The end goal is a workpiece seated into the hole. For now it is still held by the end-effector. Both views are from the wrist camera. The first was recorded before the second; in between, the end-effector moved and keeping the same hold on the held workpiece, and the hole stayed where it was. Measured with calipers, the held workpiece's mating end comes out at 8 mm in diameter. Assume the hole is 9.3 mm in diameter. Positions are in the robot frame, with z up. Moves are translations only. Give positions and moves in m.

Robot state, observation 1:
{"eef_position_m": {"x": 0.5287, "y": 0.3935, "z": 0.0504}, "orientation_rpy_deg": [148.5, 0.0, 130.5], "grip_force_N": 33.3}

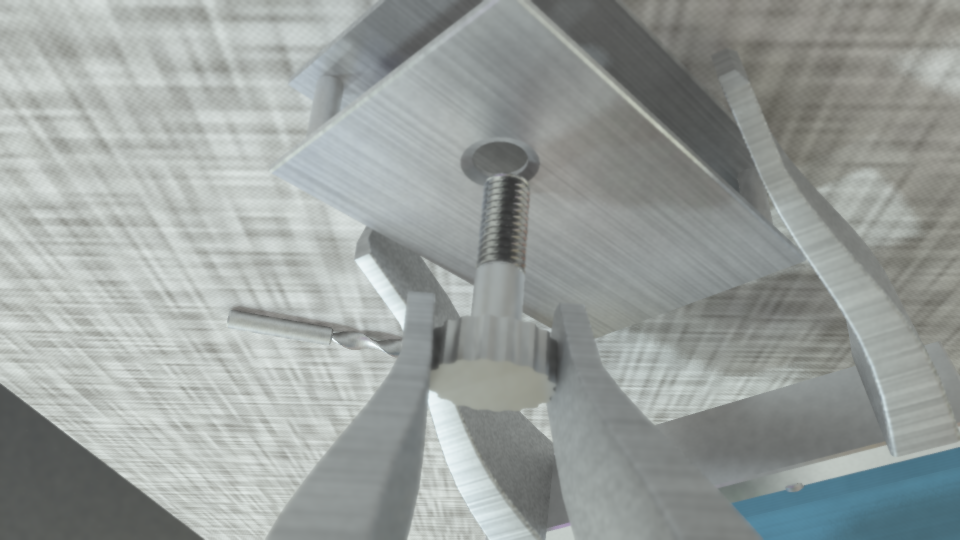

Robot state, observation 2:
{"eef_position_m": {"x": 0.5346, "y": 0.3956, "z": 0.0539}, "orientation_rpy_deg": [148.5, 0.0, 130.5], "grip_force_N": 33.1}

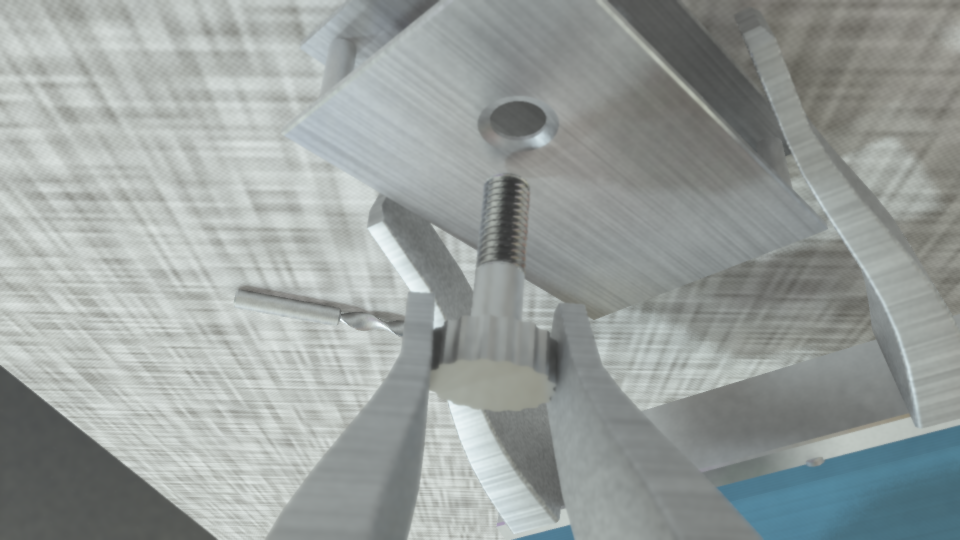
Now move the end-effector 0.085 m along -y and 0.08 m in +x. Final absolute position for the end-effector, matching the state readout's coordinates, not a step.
{"x": 0.6146, "y": 0.3106, "z": 0.0539}
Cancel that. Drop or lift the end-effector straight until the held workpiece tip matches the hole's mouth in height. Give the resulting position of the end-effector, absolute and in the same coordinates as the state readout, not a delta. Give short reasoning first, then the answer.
Now at {"x": 0.5346, "y": 0.3956, "z": 0.0539}
Move by {"x": 0.0000, "y": 0.0000, "z": -0.0045}
x: 0.5346 + 0.0000 = 0.5346
y: 0.3956 + 0.0000 = 0.3956
z: 0.0539 - 0.0045 = 0.0494
Final answer: {"x": 0.5346, "y": 0.3956, "z": 0.0494}
